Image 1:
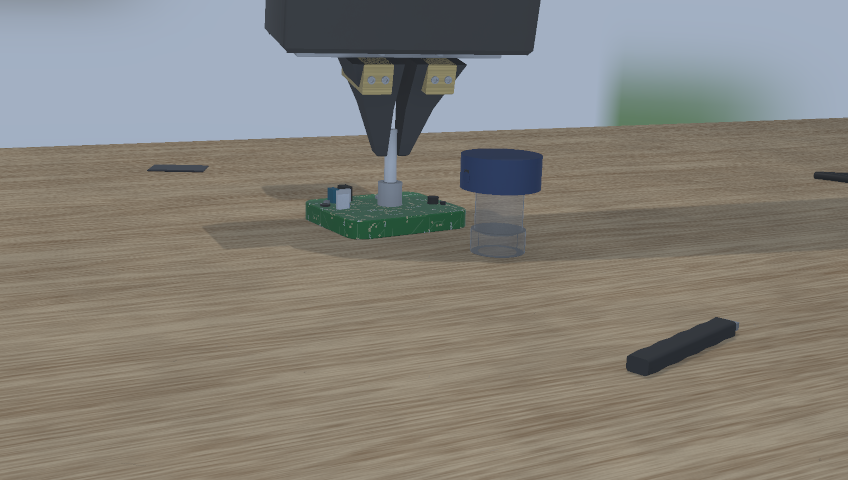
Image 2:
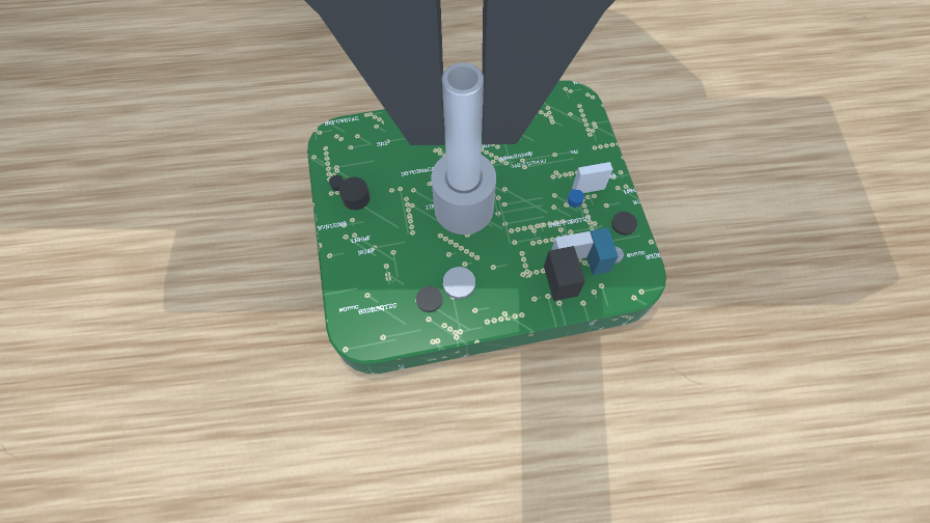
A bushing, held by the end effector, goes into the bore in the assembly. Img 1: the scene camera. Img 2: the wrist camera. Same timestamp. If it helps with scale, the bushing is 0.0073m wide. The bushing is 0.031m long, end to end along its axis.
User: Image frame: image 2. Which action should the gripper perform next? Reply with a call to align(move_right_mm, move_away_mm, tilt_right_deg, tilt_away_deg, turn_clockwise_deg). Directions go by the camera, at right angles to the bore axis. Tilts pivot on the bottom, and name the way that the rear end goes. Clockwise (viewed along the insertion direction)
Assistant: align(0.0, -0.1, 0, 0, 0)
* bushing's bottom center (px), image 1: x=390, y=181
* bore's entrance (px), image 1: x=390, y=181
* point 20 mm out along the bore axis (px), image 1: x=390, y=148
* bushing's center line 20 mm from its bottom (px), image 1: x=390, y=147
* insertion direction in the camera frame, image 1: [-0.03, 0.97, 0.24]
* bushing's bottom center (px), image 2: x=463, y=176
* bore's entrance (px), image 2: x=463, y=177
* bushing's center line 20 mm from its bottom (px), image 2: x=463, y=119
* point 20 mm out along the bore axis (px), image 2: x=463, y=119
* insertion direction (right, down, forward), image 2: [0.00, 0.41, 0.91]
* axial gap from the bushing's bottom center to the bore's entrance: 0 mm
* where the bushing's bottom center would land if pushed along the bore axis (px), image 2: x=463, y=177
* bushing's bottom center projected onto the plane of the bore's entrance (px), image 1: x=390, y=181
